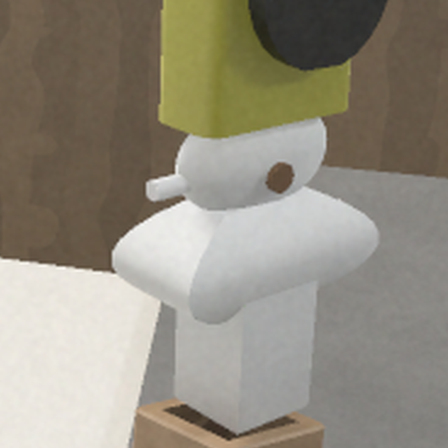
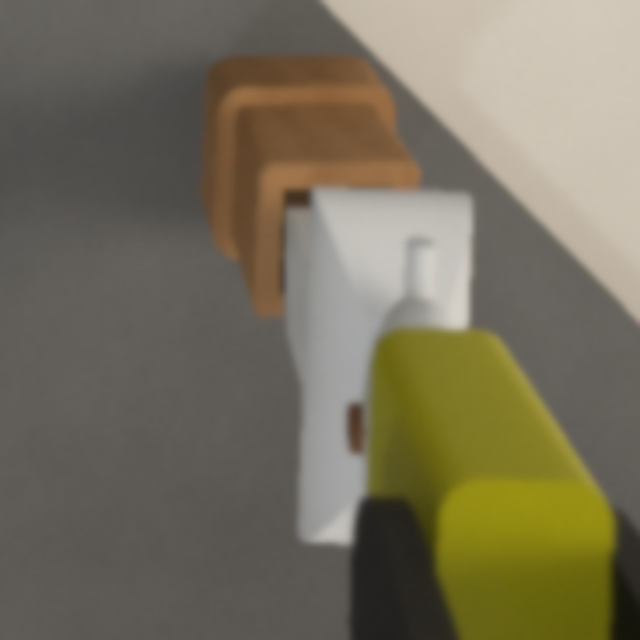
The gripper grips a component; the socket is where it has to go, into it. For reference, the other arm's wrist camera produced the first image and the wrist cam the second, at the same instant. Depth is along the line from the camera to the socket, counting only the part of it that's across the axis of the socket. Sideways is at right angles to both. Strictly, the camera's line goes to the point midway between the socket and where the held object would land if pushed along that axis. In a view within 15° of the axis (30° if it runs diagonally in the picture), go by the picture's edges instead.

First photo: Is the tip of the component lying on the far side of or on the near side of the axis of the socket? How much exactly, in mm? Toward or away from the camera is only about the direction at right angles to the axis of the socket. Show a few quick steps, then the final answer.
The first photo: tip at (240, 403), socket at (230, 415)
The second photo: tip at (340, 263), socket at (337, 241)
Let g be the gap along the axis, d the offset away from the first photo's camera, and s the offset to the right in the first photo
s ≈ 1.1 mm
In the first photo it looks 1.6 mm out along the axis: 0.94 g + 0.35 d = 1.6
In the second photo it looks 1.9 mm out along the axis: 0.55 g + 0.8 d + 0.25 s = 1.9
Solving: g = 1.3 mm, d = 1.2 mm
Answer: 1.2 mm to the far side

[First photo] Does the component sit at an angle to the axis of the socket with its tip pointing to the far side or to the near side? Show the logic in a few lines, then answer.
If it were straight, the component would be seen about 70° from end-on
It's seen about 61° from end-on
Its back end leans 70 - 61 = 9° to the near side, so its tip points to the far side
Answer: far side

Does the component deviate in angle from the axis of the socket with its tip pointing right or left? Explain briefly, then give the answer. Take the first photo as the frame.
Tip at (240, 403)
30 mm back along its center line: (253, 157)
If it were straight, that would be at (264, 148)
The difference has a component of 10.1 px left
At about 9.26 px/mm, that's 10.1 / 9.26 = 1.1 mm
Its back end leans asin(1.1 / 30) = 2° that way, so its tip points right
Answer: right

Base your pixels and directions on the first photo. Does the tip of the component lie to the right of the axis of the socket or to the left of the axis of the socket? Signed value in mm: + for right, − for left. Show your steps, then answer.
Tip at (240, 403), socket at (230, 415)
Gap along the axis ≈ 1.2 mm
Pushed straight in, it lands at (240, 413)
Its miss has a component of 9.5 px right
Scale that way ≈ 8.64 px/mm
Offset = 9.5 / 8.64 = 1.1 mm
Answer: +1.1
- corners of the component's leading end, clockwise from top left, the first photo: (177, 399), (244, 374), (304, 407), (237, 434)
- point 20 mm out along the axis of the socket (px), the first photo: (245, 248)
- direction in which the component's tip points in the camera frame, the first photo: [-0.04, 0.86, 0.50]
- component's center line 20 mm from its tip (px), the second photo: (385, 367)
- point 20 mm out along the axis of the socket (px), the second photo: (400, 371)
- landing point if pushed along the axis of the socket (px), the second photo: (336, 256)
